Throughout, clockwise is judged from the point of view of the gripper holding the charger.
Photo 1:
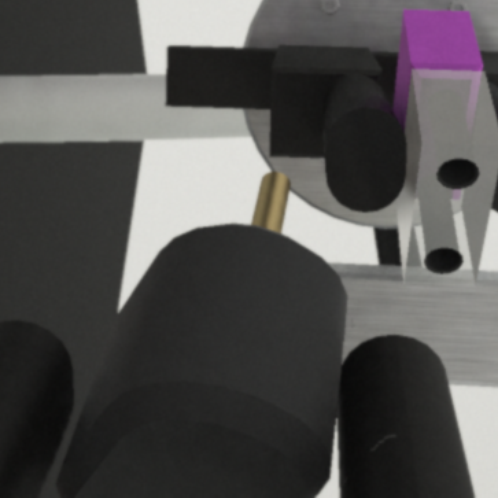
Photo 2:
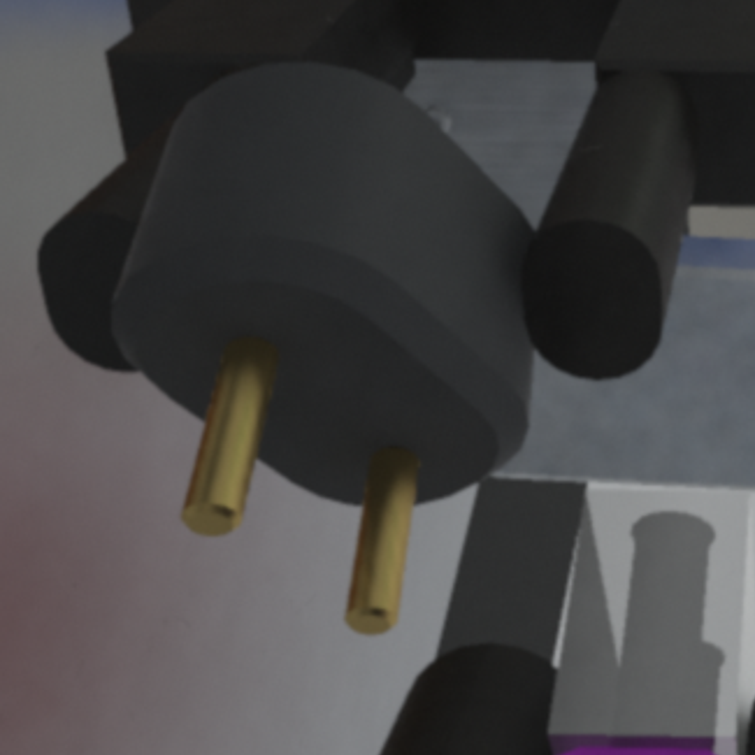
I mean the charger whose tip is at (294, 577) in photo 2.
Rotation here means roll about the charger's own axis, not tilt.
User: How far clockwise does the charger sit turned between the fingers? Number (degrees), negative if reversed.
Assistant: 26.2
